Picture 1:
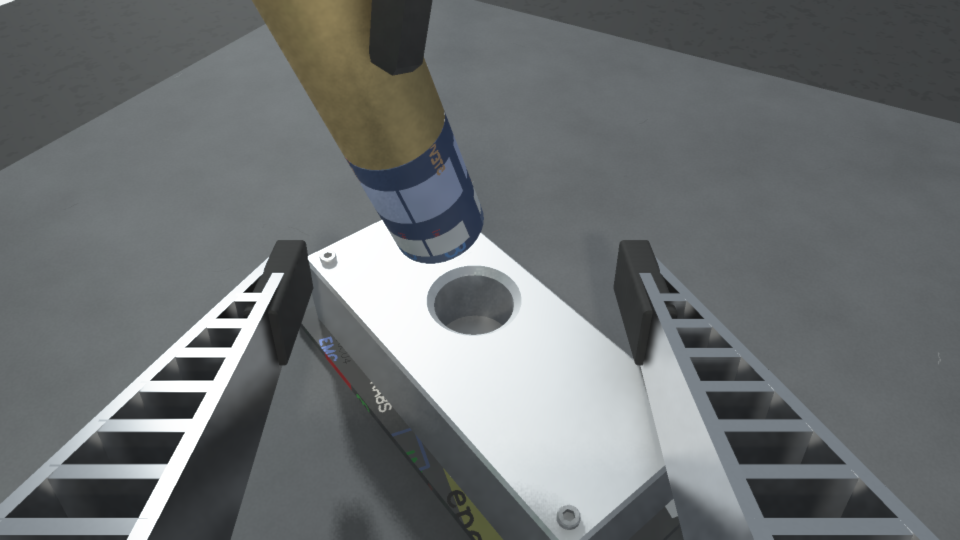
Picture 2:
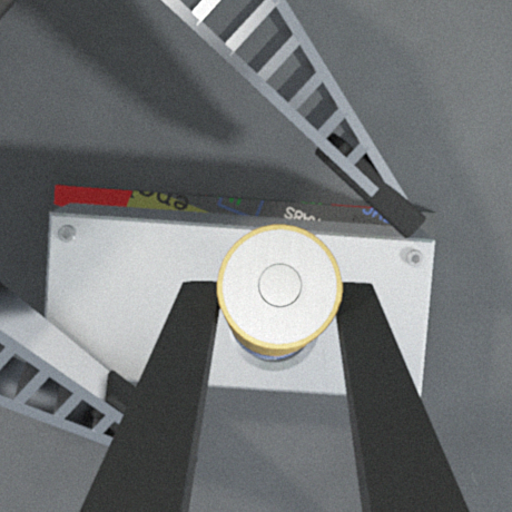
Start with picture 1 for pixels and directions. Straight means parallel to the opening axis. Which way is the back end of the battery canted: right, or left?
It's canted left.
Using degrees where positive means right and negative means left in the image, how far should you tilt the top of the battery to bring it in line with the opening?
13.9°
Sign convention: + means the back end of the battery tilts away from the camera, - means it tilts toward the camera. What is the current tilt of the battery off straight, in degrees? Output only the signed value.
-10.8
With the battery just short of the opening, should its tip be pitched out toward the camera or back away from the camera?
Out toward the camera
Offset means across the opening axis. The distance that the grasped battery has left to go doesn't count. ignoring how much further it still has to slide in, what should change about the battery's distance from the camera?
make it farther
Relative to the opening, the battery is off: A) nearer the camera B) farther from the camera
A
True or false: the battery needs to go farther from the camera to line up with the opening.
True
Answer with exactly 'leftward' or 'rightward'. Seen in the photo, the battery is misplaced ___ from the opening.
leftward
